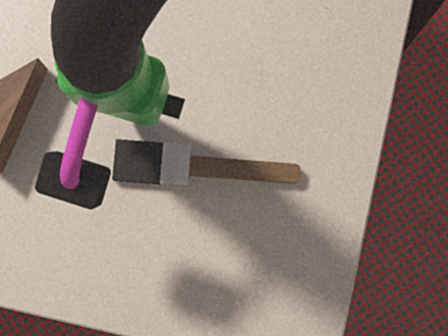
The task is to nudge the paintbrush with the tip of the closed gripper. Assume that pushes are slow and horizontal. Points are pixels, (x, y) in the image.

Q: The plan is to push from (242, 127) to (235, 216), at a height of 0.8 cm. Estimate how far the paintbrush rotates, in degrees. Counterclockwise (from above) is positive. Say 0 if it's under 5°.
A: -37
